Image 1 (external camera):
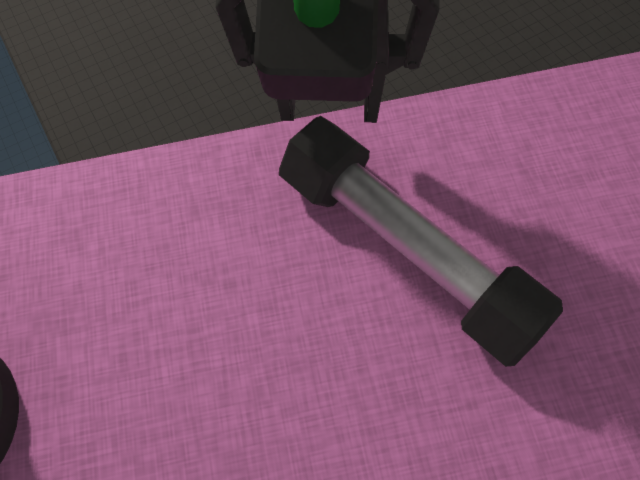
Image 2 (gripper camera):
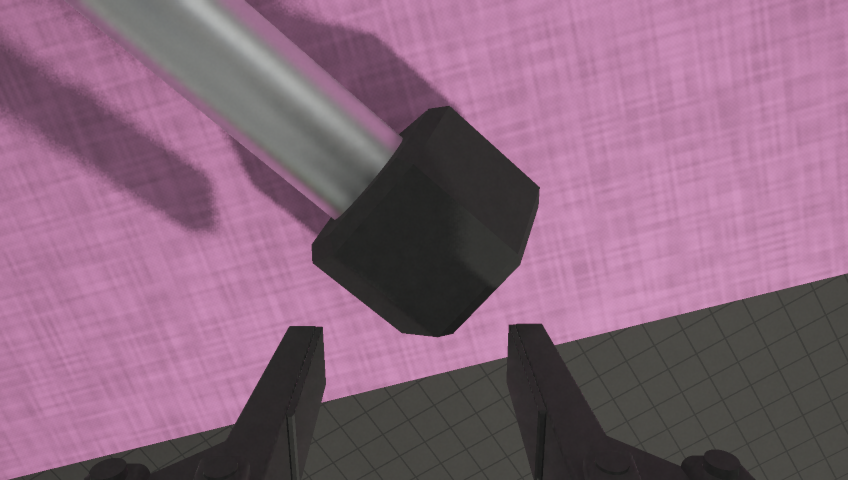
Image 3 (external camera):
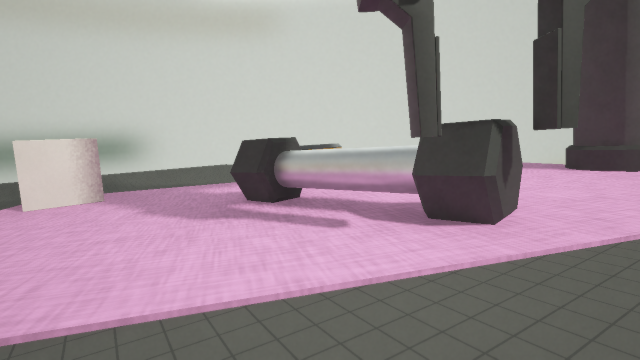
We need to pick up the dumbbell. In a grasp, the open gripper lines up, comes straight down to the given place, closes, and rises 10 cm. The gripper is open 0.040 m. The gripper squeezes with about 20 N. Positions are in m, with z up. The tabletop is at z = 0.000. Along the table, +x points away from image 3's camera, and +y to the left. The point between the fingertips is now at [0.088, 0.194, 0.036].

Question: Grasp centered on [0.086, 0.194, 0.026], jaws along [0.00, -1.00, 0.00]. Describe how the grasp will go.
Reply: It slips out as the fingers close.

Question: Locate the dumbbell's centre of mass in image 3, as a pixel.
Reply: [348, 169]
